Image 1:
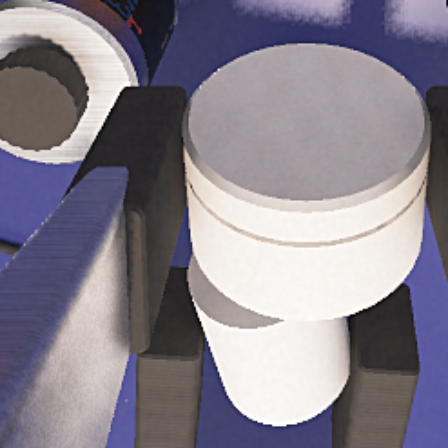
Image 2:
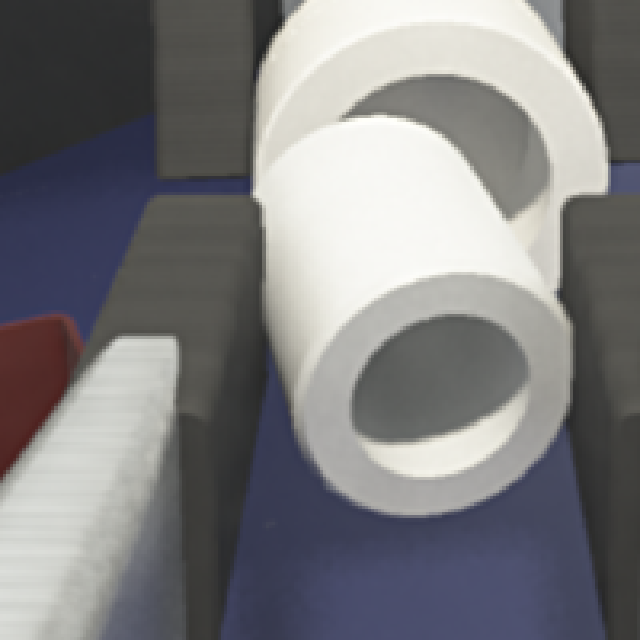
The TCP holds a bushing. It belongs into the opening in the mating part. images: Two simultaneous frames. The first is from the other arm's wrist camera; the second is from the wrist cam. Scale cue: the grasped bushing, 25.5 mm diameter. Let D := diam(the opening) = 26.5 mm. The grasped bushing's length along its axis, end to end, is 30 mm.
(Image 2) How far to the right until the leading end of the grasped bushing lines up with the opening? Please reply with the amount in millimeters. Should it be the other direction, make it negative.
8.2

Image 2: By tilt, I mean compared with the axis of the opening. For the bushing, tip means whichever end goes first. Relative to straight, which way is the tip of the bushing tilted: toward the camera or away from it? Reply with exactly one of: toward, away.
toward

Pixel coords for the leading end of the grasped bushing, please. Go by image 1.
[259, 261]

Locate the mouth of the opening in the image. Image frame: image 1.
[306, 222]

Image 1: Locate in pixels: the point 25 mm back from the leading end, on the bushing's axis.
[283, 345]

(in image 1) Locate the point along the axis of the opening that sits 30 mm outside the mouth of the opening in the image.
[306, 338]

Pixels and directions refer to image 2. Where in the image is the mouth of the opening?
[433, 187]

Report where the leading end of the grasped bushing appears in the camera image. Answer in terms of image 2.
[363, 230]

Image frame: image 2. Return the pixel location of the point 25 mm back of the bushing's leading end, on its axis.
[427, 365]

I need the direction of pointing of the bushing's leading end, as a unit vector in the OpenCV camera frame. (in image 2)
[-0.25, -0.30, 0.92]

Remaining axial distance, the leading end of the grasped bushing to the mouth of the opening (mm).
9.9 mm

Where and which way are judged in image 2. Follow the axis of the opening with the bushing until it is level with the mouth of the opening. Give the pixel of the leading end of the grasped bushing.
[357, 191]

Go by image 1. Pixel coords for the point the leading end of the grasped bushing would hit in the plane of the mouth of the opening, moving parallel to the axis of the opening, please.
[257, 221]
